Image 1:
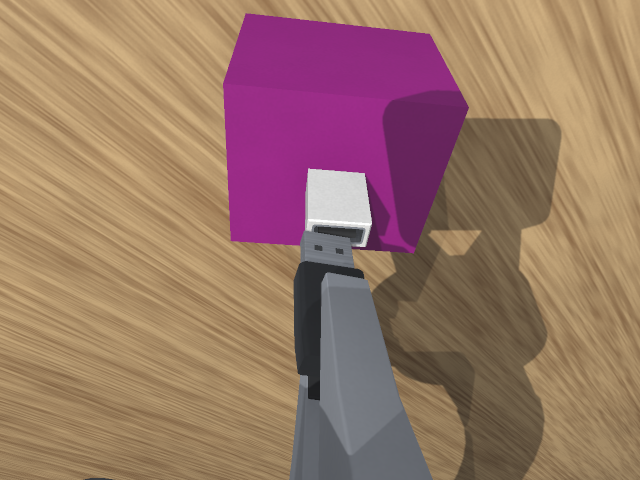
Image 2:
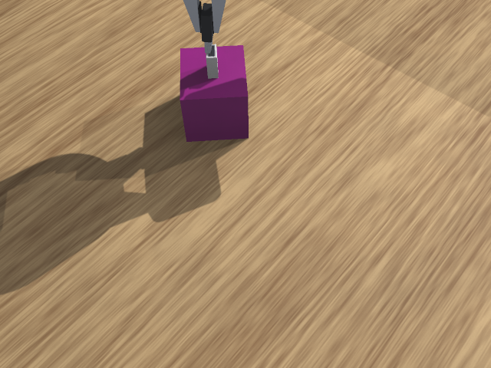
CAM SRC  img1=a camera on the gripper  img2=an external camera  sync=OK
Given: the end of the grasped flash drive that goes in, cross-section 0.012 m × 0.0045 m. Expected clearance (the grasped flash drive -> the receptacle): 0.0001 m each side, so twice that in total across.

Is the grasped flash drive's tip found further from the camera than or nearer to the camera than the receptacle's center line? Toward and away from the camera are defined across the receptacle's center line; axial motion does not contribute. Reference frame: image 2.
Further

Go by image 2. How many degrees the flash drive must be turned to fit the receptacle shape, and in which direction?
9.0° counterclockwise

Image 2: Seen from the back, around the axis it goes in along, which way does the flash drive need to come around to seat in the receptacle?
Counterclockwise

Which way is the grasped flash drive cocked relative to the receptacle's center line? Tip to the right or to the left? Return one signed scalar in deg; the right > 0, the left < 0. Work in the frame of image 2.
-1.9

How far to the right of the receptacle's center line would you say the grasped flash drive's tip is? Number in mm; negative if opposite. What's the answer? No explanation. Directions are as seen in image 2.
-1.8

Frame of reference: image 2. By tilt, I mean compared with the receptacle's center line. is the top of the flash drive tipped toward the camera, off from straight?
yes

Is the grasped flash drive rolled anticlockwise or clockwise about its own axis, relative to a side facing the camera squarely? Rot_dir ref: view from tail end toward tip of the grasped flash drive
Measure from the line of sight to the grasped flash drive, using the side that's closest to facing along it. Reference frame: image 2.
Clockwise
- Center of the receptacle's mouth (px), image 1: (337, 234)
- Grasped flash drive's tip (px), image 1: (325, 240)
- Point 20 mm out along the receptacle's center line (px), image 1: (341, 298)
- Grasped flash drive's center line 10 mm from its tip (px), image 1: (327, 269)
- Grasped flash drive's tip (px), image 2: (208, 47)
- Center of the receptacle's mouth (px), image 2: (211, 50)
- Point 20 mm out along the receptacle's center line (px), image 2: (209, 29)
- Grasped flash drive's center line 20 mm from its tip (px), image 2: (207, 27)
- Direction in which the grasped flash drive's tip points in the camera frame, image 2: [-0.03, 0.55, 0.83]
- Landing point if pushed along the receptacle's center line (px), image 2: (208, 48)
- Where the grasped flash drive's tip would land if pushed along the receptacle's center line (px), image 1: (325, 238)
